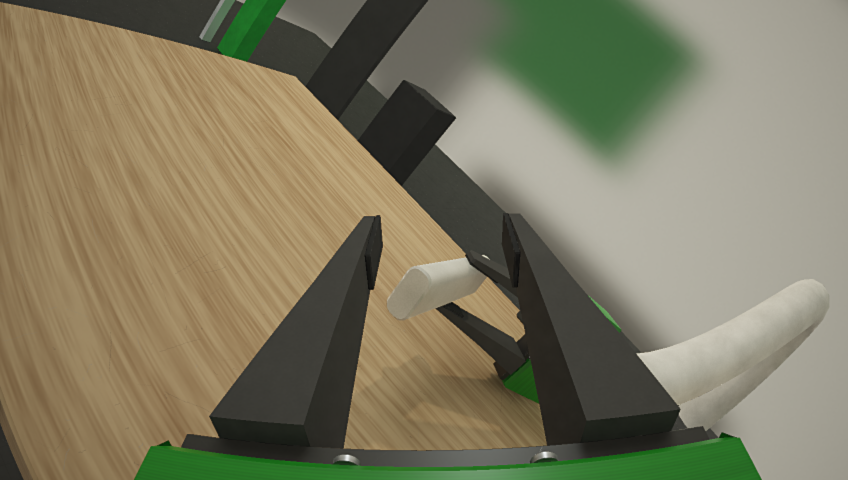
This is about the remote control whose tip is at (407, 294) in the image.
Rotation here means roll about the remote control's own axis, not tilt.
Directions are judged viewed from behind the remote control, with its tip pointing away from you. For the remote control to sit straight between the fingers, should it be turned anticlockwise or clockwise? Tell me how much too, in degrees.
anticlockwise, 6°
